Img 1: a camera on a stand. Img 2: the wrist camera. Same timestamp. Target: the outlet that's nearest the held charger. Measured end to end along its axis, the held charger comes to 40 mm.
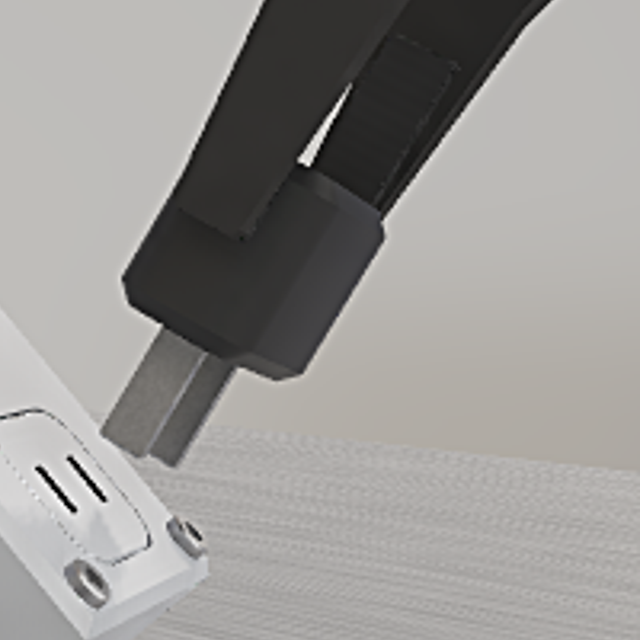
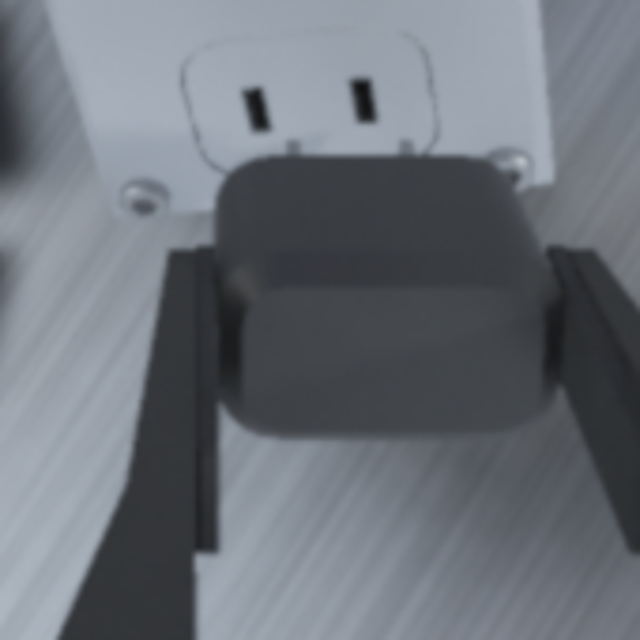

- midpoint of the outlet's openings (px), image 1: [72, 484]
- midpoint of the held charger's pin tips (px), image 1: [137, 452]
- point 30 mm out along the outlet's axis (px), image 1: [254, 328]
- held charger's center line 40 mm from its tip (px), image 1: [306, 170]
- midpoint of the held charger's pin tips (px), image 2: [348, 163]
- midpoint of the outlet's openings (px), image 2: [310, 105]
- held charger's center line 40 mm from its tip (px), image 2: [392, 360]
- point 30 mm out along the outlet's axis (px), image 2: [307, 312]
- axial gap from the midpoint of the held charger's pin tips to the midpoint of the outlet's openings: 7.9 mm
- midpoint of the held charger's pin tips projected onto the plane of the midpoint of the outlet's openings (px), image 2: [347, 114]
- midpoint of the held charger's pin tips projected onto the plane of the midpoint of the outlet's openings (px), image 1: [91, 492]
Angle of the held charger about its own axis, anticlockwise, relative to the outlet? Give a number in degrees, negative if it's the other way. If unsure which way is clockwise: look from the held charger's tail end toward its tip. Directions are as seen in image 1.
-10
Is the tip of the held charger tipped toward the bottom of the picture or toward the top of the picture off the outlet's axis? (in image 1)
down
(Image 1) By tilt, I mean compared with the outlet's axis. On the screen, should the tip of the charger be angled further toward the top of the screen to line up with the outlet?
Yes
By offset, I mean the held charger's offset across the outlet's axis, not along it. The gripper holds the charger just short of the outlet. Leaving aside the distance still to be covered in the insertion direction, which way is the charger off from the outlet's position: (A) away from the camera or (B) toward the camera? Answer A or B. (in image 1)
A
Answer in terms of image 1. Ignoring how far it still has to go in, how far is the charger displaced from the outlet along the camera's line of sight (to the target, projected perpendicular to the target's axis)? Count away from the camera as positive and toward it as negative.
+3.9 mm
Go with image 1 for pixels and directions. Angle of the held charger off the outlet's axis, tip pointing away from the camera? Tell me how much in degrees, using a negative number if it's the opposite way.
-10
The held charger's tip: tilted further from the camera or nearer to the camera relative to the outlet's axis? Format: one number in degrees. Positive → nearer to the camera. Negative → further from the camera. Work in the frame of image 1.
10
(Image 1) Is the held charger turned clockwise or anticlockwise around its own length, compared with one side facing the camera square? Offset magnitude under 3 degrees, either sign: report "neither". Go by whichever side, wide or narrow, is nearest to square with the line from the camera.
clockwise
